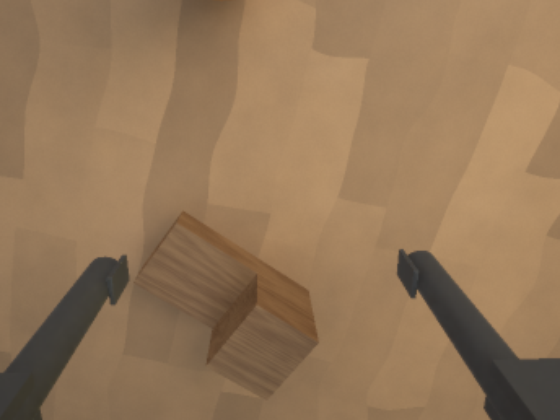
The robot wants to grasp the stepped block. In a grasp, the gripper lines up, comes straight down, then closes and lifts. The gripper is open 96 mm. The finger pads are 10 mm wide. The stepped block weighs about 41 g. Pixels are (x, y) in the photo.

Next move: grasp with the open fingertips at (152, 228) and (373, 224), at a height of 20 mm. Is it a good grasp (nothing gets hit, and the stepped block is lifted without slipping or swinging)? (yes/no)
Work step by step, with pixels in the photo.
Way in: clear.
Between the pads: nothing. They close 7 mm short of it.
Answer: no
